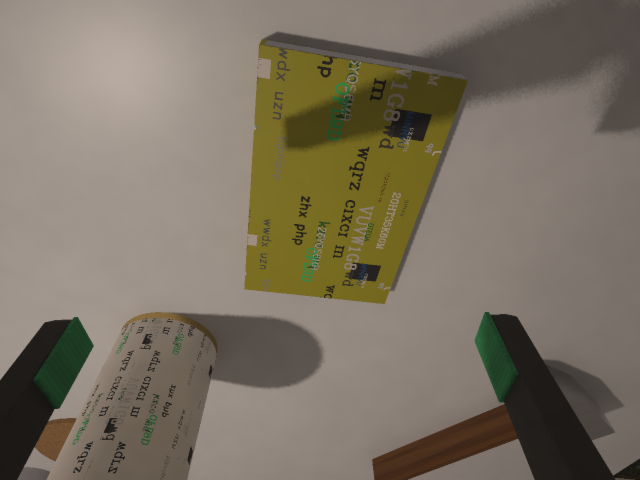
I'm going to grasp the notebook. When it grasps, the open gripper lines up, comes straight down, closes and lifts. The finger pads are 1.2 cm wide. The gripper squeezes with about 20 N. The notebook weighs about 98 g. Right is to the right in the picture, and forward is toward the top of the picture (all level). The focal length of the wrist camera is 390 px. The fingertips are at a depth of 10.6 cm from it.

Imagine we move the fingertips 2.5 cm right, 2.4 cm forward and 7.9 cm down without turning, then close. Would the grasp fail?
Yes.

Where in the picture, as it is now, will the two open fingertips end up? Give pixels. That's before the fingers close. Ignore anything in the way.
[220, 133] and [488, 130]

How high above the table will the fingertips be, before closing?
2.6 cm
